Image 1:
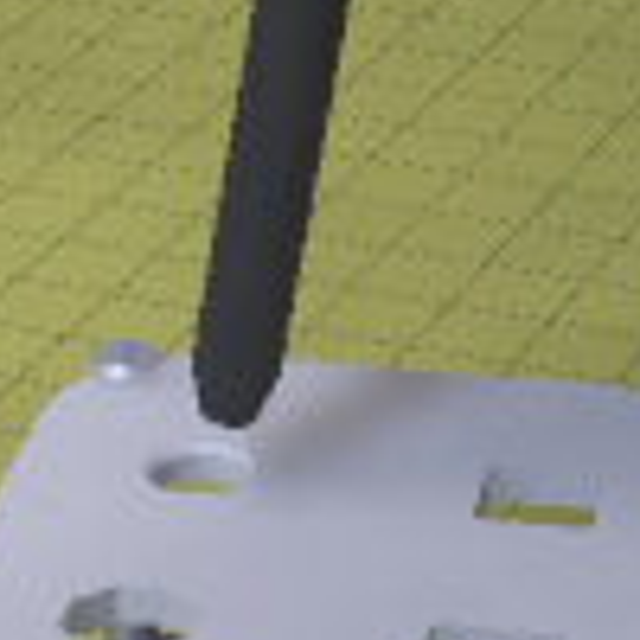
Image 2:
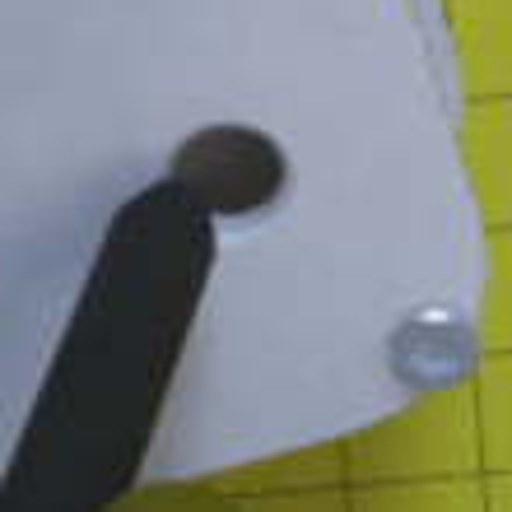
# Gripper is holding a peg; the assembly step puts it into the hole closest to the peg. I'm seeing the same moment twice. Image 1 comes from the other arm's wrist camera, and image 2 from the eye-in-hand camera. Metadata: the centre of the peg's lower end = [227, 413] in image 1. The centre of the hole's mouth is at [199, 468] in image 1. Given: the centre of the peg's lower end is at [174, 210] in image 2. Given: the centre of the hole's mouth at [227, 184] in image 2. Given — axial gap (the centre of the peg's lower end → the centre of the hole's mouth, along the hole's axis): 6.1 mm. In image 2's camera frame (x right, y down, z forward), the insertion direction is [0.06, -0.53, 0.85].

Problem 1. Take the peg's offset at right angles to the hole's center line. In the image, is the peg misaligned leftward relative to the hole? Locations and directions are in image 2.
Yes
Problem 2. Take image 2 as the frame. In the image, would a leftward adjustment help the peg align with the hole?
No
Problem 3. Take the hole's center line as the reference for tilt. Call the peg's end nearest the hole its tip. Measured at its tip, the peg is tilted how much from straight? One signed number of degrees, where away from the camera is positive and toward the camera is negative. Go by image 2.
-2°
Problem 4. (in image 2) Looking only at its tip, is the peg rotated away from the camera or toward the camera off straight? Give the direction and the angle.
Toward the camera, 2°
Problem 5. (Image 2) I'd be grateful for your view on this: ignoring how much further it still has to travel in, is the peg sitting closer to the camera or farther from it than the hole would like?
closer
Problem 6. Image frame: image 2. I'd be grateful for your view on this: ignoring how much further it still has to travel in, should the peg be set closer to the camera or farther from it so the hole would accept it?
farther
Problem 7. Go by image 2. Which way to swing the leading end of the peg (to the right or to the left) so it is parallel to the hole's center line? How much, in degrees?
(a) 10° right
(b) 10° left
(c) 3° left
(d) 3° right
b
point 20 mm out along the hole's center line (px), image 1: [197, 235]
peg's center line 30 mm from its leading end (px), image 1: [290, 63]
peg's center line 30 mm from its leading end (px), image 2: [77, 461]
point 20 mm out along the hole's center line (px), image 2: [227, 331]
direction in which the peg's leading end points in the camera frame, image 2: [0.23, -0.55, 0.81]
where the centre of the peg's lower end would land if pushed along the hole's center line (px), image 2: [176, 167]
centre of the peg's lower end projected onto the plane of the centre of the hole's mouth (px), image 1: [228, 483]
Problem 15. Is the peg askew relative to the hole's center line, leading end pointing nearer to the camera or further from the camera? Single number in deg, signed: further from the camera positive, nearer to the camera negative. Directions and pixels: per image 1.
4
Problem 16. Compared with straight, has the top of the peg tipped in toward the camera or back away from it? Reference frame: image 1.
It has tipped 4 degrees in toward the camera.
